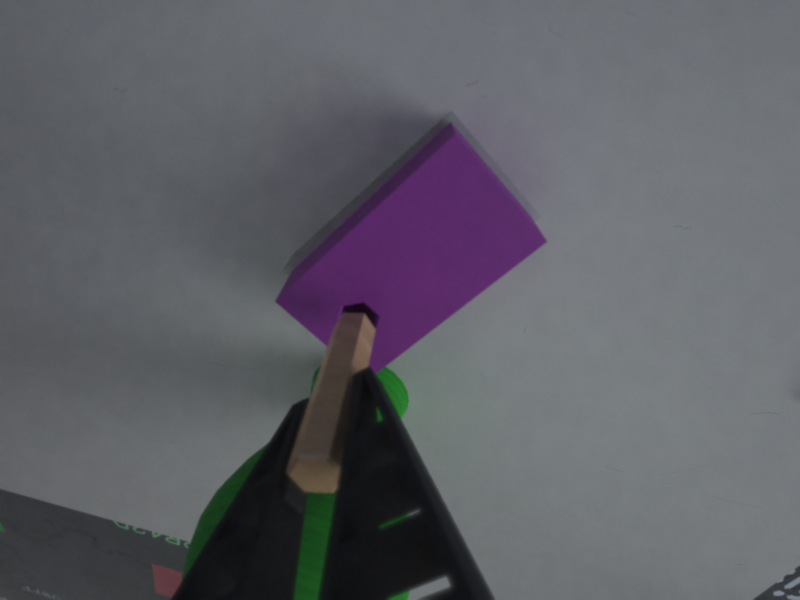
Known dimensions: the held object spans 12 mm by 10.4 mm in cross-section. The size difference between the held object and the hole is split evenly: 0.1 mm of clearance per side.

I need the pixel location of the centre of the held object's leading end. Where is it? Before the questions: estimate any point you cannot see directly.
(354, 327)
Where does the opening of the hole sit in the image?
(357, 320)
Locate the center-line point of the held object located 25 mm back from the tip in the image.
(340, 383)
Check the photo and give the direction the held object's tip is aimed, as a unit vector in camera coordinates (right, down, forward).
[0.07, -0.49, 0.87]
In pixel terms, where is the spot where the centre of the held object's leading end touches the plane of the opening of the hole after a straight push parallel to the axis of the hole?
(358, 313)
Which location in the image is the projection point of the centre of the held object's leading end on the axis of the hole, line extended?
(354, 334)
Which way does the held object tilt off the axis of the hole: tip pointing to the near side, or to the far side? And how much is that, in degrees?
near side, 2.8 deg
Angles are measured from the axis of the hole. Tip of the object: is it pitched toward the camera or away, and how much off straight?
Toward, 2.8°
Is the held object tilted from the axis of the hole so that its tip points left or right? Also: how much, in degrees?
right, 1.1 deg
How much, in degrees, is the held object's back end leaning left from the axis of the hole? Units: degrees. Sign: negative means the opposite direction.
1.1
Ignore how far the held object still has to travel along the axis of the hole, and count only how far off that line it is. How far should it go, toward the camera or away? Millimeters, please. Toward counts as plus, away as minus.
-2.5 mm
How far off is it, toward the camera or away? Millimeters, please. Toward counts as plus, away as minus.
+2.5 mm
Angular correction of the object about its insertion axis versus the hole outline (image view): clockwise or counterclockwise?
counterclockwise
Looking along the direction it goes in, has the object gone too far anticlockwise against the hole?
No
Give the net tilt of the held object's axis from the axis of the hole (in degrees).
3.0 deg
